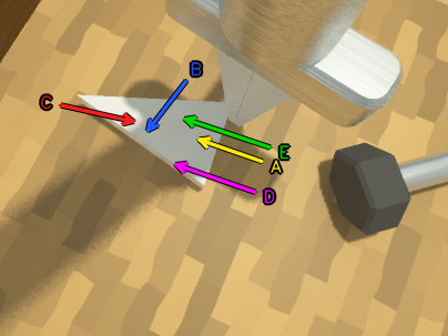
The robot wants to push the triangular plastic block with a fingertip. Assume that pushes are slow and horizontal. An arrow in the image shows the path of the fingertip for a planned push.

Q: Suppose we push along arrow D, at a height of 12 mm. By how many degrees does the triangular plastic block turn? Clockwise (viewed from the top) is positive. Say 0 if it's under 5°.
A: 23
